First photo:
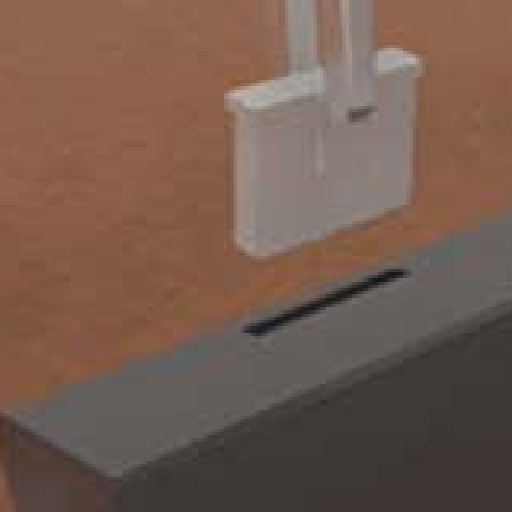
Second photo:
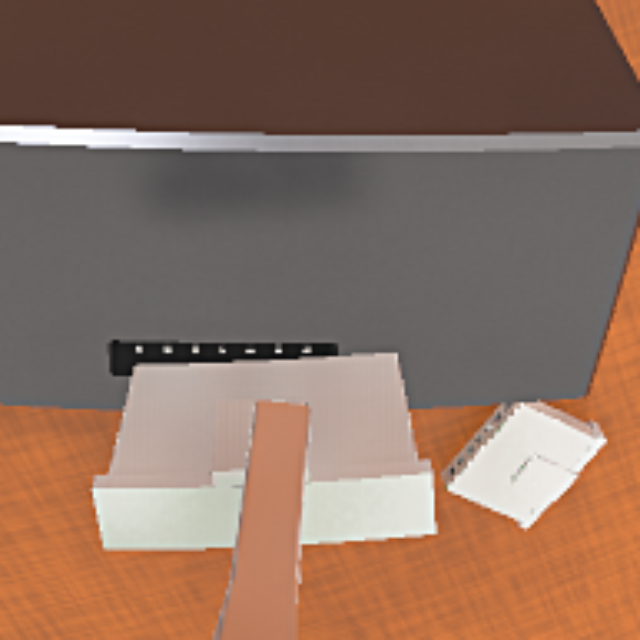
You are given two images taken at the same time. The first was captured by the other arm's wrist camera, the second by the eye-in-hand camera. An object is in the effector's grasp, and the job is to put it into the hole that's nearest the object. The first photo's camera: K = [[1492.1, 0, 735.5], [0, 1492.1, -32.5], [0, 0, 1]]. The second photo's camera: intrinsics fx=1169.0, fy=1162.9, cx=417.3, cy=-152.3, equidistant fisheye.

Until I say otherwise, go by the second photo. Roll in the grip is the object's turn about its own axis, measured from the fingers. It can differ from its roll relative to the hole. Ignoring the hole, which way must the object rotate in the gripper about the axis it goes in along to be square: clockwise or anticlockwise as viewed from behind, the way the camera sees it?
clockwise
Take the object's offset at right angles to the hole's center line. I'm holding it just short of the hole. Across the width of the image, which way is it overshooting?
To the right.
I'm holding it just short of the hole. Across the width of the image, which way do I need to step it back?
To the left.
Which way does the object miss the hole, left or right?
right
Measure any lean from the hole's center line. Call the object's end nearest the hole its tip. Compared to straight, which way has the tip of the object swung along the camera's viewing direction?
Away from the camera
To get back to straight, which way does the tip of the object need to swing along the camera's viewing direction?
Toward the camera
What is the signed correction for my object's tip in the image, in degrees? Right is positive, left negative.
-3°
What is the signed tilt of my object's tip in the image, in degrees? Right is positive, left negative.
3°
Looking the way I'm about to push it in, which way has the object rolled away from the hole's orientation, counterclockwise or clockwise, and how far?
Counterclockwise, 6°.
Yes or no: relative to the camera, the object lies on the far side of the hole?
No
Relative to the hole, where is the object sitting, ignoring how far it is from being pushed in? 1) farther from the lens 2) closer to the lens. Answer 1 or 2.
2
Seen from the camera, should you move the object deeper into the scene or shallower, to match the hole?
Deeper
